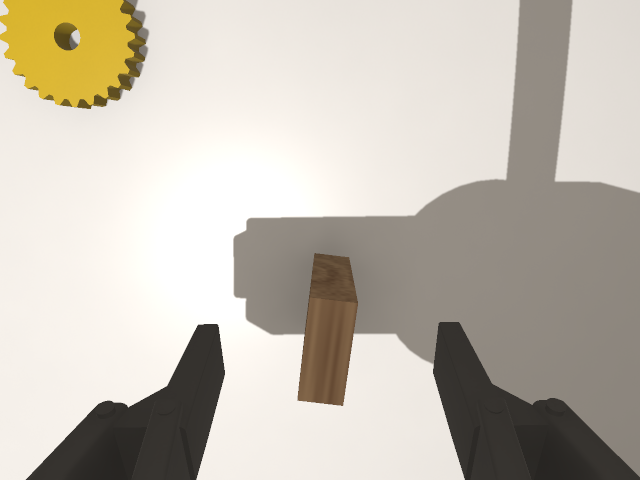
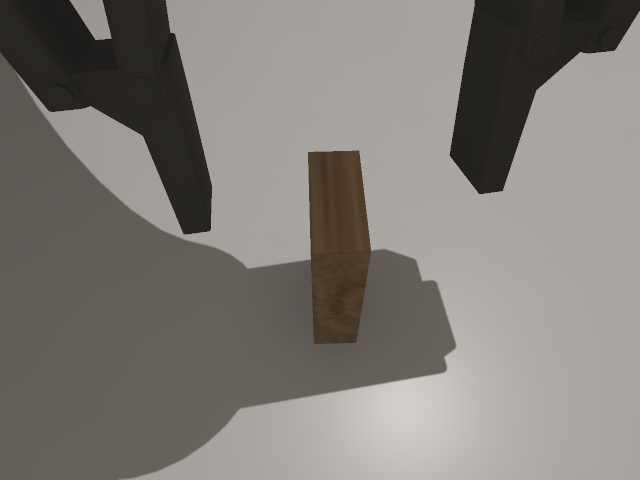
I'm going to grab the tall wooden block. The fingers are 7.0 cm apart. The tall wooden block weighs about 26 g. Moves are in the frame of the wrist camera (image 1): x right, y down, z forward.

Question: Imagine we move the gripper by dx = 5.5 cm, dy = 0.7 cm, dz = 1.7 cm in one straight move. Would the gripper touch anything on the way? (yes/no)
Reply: yes

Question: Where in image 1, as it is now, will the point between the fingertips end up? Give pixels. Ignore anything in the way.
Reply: (478, 357)

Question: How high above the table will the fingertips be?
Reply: 6.0 cm

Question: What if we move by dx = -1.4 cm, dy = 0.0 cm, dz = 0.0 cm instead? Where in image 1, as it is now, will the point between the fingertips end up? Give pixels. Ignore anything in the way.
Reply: (286, 349)

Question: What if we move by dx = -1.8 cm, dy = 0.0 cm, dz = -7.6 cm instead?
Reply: (228, 450)

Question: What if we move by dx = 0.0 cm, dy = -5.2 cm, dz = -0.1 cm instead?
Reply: (328, 190)
